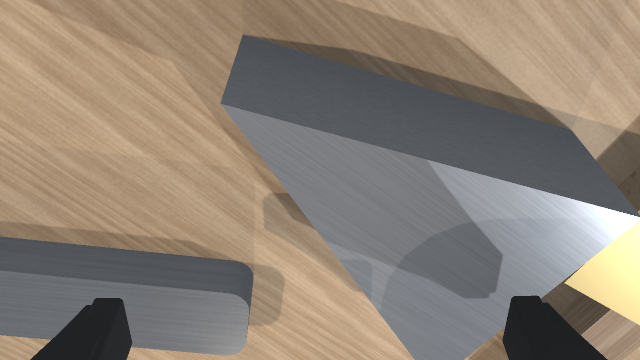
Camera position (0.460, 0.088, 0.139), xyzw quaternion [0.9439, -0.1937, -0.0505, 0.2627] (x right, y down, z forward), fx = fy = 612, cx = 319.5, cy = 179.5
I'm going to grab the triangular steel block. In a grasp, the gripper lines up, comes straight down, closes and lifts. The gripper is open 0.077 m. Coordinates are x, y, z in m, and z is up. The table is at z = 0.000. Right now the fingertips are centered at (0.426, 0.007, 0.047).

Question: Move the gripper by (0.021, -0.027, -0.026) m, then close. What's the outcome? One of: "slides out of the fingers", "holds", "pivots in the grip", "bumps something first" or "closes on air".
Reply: slides out of the fingers

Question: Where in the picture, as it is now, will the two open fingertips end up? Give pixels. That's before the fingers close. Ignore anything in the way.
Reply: (285, 297) and (588, 295)

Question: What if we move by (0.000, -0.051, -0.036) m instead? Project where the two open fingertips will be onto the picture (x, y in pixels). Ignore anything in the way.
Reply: (254, 349) and (515, 347)
